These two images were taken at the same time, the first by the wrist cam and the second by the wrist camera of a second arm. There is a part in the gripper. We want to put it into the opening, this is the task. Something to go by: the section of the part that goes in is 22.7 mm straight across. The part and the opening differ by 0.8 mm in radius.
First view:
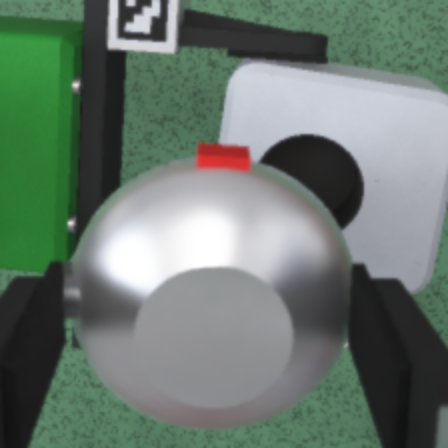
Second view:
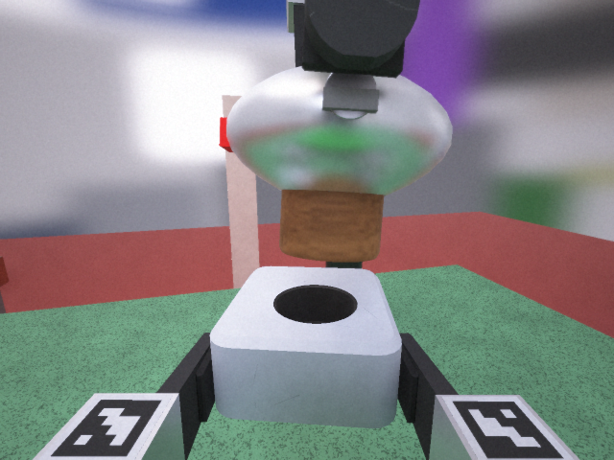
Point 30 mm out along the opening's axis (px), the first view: (310, 240)
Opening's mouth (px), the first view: (307, 187)
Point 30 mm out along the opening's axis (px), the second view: (315, 204)
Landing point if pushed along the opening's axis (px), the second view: (327, 337)
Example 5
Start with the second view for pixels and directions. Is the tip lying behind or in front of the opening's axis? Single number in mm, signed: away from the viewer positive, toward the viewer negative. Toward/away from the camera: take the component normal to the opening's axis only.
-19.2
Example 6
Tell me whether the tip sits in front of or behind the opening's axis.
In front
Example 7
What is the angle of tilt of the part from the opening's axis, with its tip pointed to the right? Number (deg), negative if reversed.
-3
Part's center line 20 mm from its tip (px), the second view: (334, 163)
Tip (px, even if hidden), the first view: (212, 225)
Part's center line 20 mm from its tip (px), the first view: (212, 277)
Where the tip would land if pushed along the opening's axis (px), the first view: (224, 189)
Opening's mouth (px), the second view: (315, 301)
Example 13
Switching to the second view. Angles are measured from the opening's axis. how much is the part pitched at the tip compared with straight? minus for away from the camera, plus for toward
+8°
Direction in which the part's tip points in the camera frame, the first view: [-0.01, -0.19, 0.98]
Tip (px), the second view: (328, 252)
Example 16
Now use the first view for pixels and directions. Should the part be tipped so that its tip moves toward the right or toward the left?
Its tip should move toward the right.
